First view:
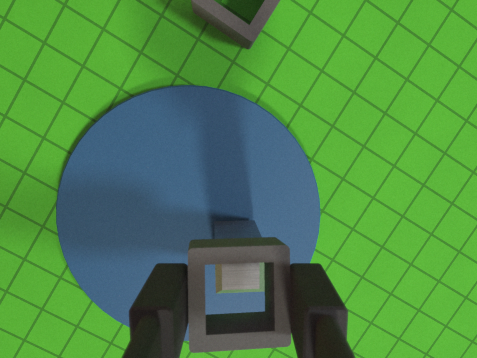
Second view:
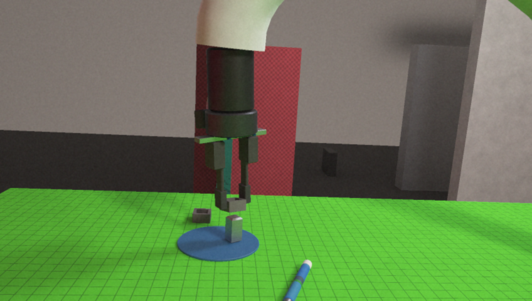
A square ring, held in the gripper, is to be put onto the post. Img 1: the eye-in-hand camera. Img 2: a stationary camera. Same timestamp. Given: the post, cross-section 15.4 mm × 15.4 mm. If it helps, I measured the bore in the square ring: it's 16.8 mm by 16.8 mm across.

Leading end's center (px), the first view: (234, 282)
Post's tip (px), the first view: (240, 271)
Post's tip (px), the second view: (234, 216)
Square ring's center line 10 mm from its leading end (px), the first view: (238, 293)
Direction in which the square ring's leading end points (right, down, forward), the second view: [0.00, 1.00, 0.05]

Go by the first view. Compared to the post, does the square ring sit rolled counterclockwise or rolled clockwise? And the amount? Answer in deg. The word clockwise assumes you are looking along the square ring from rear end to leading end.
Clockwise, 1°
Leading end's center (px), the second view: (232, 210)

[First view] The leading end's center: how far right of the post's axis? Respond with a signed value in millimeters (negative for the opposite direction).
-2.2
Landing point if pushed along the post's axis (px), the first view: (233, 270)
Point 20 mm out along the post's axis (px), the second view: (234, 201)
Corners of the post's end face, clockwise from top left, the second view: (227, 215), (235, 214), (240, 217), (232, 218)

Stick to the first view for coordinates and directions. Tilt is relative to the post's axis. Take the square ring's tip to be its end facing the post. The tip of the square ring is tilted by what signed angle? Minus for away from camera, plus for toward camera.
-8°
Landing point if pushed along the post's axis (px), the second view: (232, 216)

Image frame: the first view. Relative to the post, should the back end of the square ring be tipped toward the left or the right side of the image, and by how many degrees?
Toward the left side, 4 degrees

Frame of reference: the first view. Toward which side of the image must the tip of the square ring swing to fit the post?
Right

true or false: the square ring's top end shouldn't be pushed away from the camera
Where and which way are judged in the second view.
true
